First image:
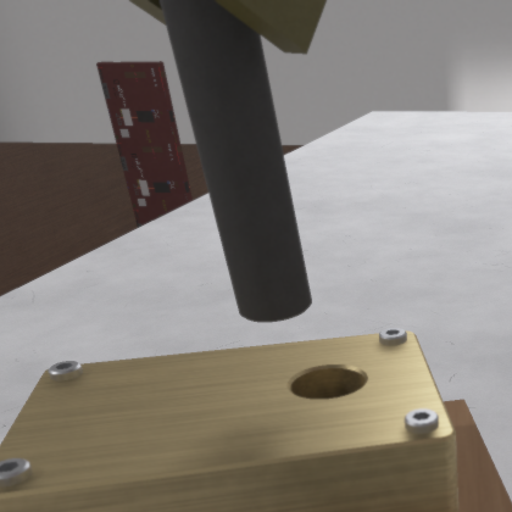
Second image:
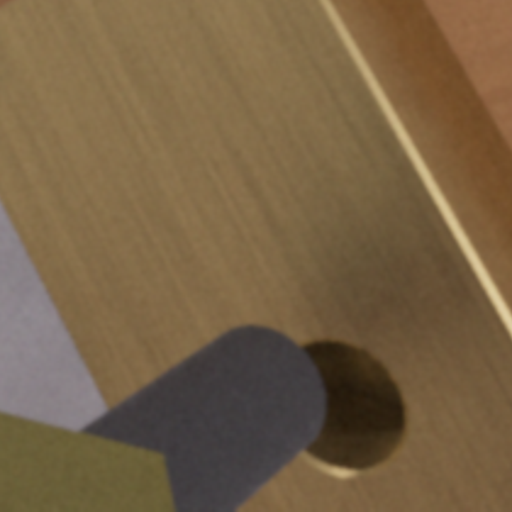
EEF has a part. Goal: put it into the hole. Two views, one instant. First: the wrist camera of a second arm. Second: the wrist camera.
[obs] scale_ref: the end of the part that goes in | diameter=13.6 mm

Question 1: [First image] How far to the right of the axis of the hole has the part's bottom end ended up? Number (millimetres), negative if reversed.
-8
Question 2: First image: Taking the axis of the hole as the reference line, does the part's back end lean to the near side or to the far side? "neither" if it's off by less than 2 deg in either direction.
neither
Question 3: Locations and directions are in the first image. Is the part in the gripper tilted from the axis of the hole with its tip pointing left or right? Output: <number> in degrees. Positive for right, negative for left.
3
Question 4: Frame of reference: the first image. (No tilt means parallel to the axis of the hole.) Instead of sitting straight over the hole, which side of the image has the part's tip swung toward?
Right
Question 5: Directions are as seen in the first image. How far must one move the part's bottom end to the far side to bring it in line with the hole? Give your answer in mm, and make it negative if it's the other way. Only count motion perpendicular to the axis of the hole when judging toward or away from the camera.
-2
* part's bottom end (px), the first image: (276, 309)
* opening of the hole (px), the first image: (327, 381)
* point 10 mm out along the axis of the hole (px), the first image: (321, 333)
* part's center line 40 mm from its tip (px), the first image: (223, 71)
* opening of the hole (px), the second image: (337, 407)
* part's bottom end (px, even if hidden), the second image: (265, 388)
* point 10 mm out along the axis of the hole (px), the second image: (304, 443)
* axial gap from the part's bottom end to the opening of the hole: 15 mm
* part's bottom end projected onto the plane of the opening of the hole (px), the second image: (317, 338)
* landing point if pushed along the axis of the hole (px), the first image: (288, 381)
